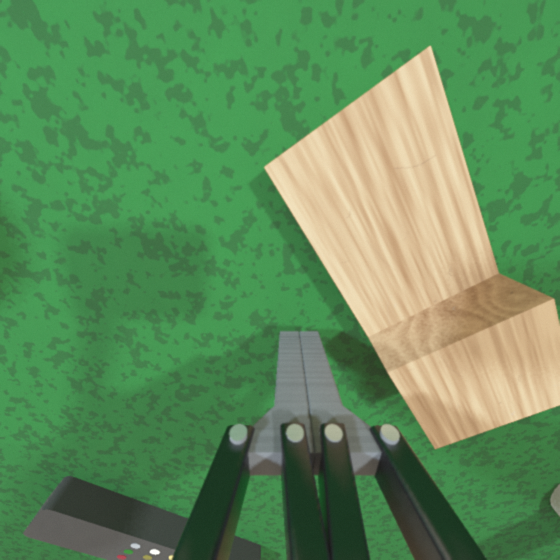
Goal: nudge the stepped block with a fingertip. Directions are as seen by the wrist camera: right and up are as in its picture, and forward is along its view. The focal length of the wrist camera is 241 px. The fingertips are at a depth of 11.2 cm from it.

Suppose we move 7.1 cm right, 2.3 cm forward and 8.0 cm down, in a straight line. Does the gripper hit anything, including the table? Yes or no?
No

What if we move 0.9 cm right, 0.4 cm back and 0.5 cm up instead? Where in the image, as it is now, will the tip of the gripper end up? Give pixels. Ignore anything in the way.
(318, 330)
